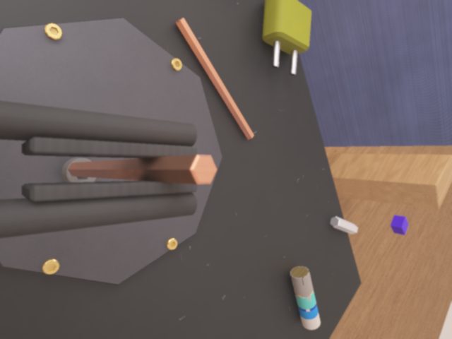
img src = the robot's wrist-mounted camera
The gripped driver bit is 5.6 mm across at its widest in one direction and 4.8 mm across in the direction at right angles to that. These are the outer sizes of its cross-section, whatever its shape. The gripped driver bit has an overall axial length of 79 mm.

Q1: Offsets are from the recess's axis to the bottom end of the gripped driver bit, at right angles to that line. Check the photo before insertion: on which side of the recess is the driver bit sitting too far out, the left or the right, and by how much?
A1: The left, 4.4 mm

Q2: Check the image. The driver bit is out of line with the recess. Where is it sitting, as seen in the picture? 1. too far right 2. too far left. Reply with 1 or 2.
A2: 2

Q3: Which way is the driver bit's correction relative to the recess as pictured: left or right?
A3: Right

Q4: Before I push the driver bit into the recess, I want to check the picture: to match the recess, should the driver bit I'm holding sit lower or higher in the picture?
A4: lower

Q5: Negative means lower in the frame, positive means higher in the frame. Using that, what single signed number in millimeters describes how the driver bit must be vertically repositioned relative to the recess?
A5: -1.9 mm

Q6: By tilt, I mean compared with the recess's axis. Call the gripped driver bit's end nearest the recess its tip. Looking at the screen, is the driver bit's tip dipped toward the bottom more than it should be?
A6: Yes

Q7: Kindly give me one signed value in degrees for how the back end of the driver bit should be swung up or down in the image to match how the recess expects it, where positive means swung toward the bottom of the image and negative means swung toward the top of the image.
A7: +2.7°
